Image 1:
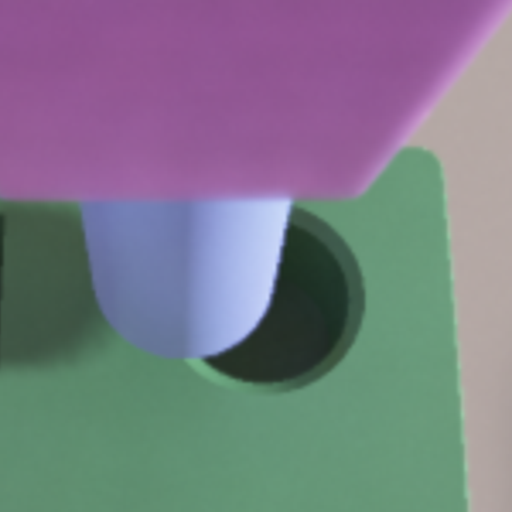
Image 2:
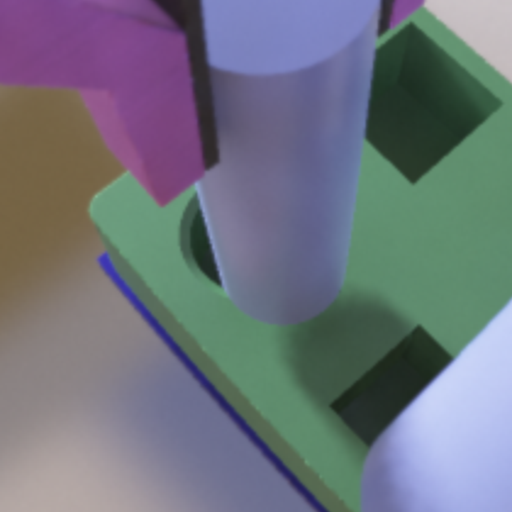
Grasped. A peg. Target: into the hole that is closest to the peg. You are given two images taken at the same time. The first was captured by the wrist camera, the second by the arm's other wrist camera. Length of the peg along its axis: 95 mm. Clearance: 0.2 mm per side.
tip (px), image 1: (183, 273)
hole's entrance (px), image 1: (263, 295)
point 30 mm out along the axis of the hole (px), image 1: (278, 224)
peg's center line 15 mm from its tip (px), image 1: (183, 233)
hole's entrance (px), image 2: (249, 233)
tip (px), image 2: (282, 264)
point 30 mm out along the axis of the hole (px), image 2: (246, 171)
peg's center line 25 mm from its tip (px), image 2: (279, 218)
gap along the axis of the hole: 7 mm
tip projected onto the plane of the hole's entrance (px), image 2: (282, 275)
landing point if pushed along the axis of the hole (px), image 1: (182, 288)

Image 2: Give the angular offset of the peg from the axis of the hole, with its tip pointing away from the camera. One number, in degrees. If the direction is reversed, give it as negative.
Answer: 1.2

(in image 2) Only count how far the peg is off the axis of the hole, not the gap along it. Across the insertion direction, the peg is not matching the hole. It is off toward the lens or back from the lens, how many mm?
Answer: Toward the lens, 9 mm.

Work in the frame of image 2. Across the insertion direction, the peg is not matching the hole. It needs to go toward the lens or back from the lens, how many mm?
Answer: Back from the lens, 9 mm.

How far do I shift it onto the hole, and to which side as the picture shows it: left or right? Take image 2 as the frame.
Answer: 6 mm to the left

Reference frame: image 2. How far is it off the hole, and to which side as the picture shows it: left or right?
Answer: 6 mm to the right
